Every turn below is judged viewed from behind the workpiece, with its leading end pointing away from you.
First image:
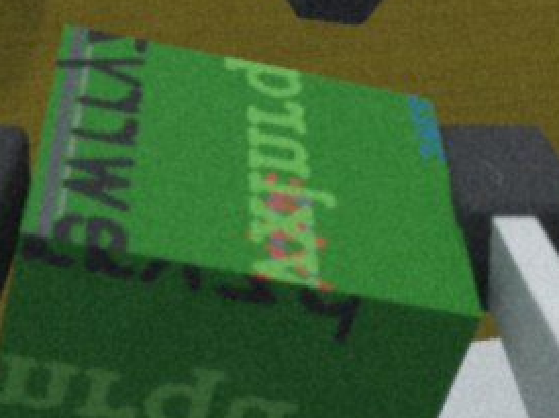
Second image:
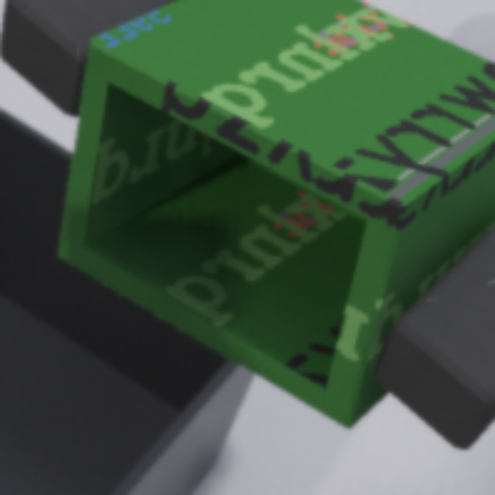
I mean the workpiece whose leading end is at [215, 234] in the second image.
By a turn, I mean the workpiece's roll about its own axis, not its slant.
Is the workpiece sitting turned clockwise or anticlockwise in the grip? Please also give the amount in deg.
clockwise, 14°

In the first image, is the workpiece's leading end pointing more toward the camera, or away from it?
away

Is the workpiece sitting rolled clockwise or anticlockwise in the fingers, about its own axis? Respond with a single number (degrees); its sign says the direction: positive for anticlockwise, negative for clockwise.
-14
